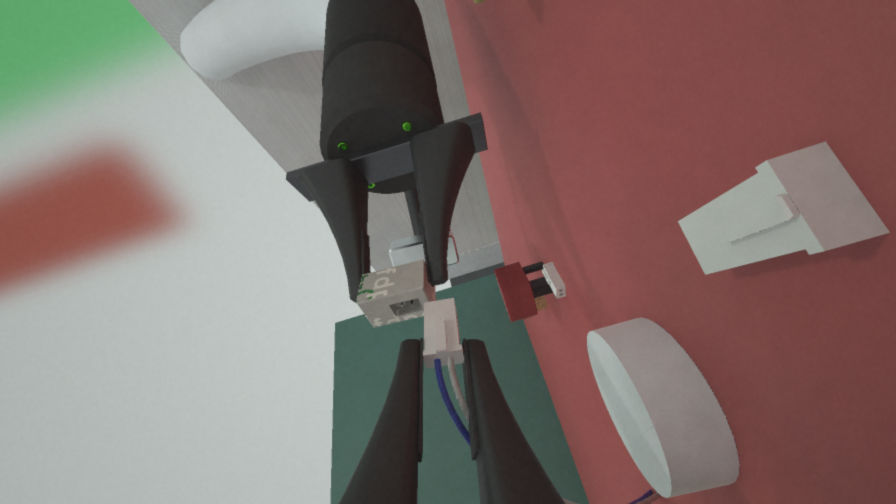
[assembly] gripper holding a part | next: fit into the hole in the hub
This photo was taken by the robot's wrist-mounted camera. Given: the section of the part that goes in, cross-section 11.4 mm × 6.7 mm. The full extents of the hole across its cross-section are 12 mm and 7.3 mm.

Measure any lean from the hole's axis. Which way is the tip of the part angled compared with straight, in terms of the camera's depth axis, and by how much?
Away from the camera, 3°
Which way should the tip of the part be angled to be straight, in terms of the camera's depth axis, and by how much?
Toward the camera, 3°
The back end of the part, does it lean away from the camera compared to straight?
No
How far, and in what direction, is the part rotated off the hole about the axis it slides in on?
7 degrees clockwise
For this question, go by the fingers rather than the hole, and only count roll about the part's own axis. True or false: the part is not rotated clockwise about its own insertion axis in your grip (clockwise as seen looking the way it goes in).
True
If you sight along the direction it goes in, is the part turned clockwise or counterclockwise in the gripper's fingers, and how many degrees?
Counterclockwise, 13 degrees
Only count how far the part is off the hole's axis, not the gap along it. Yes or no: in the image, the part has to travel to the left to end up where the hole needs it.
Yes
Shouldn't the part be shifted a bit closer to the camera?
No
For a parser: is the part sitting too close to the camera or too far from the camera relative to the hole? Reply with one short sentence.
It is too close to the camera.
